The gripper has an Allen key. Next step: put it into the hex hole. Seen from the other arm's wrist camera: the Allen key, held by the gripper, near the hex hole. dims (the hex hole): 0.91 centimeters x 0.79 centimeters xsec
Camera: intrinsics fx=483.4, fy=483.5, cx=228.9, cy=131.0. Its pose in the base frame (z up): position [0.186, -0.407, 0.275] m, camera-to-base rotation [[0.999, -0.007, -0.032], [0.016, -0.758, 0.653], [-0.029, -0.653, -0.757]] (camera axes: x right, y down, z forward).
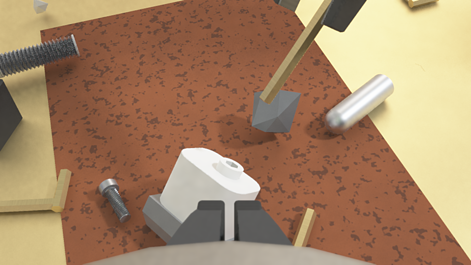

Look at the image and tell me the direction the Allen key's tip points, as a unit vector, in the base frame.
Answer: [-0.54, -0.41, -0.74]
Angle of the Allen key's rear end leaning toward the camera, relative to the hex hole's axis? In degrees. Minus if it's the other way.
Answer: 2
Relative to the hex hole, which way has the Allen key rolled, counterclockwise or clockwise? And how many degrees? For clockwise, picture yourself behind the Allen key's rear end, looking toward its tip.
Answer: Hard to tell from this view: probably between 21° clockwise and 12° counterclockwise. A closer look or another angle would help.
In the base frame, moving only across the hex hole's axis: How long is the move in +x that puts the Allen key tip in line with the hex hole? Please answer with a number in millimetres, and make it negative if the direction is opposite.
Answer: -0.6
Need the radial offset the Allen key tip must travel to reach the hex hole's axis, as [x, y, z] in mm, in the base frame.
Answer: [-0.6, -0.5, 0.7]
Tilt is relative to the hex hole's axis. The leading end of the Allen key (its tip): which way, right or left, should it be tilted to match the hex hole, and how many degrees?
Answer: Right, 7°
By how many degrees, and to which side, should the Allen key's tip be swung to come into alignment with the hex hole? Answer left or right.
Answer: 7 degrees, right
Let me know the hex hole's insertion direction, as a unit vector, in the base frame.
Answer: [-0.44, -0.48, -0.76]
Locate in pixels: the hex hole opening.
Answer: (231, 164)
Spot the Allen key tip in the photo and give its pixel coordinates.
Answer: (264, 100)
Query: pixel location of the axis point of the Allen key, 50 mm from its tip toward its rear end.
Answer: (315, 26)
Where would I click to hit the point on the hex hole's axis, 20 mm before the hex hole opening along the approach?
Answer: (246, 135)
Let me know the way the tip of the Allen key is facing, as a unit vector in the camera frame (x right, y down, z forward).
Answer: [-0.53, 0.79, 0.31]
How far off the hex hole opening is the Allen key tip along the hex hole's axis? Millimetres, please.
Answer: 43.3 mm
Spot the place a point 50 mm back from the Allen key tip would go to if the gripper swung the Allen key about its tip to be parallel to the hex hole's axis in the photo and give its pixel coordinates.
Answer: (305, 20)
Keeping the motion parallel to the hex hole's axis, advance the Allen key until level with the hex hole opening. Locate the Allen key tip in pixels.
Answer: (232, 164)
